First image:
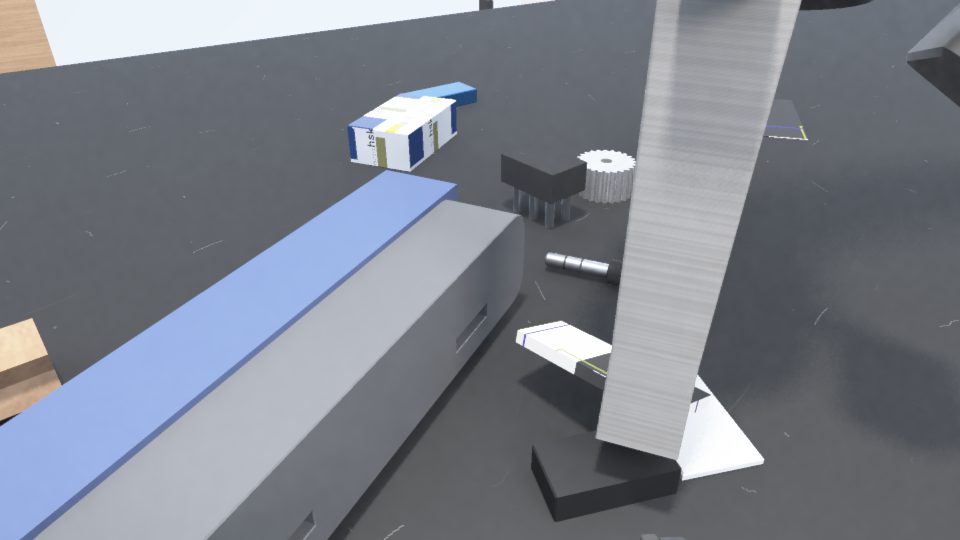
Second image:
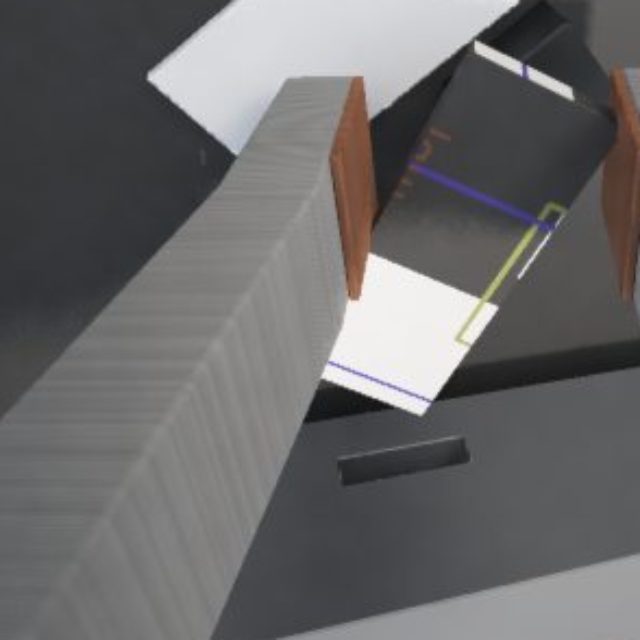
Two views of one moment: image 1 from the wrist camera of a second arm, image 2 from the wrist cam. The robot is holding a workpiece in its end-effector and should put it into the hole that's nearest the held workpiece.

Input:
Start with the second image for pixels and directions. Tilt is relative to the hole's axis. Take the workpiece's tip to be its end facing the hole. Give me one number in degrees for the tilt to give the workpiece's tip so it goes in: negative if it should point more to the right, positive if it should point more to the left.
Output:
-23.2°
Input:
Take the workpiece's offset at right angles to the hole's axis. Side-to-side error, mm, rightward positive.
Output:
-8.3 mm
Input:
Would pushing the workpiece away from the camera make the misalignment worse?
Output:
No
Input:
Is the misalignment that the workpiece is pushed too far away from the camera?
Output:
No
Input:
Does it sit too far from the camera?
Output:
No.
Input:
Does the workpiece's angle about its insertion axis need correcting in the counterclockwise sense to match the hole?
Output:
Yes.
